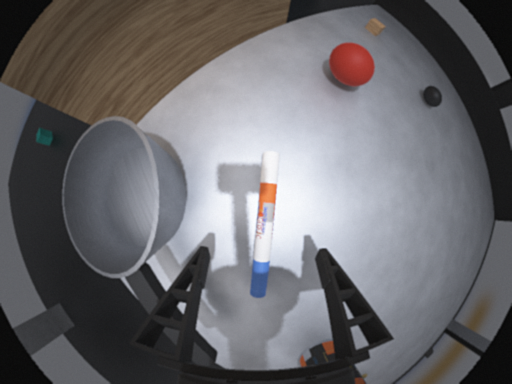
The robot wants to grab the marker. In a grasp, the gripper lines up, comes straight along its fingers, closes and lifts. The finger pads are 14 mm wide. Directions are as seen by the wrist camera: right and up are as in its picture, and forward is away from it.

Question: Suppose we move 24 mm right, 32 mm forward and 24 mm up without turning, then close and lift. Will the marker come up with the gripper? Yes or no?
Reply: Yes

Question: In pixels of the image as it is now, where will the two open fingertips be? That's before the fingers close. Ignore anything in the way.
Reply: (242, 216) and (329, 217)

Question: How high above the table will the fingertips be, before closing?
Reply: 5 mm
